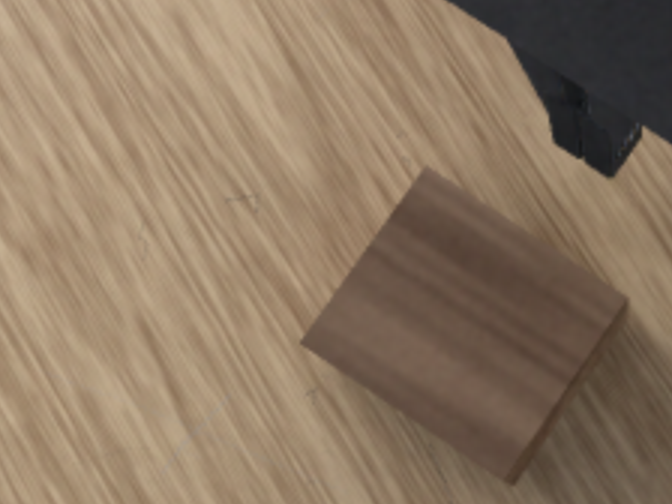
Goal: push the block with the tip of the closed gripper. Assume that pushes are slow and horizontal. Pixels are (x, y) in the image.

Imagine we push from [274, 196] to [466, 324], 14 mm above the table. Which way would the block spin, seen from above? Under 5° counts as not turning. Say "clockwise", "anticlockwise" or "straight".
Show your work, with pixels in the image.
In the image, it goes mostly right.
The center of mass is at [471, 330]. Projected to the push's height, it's at [468, 327].
The push's line passes through the center of mass.
Pushing right, through the center of mass, slides it with almost no turn.
Answer: straight
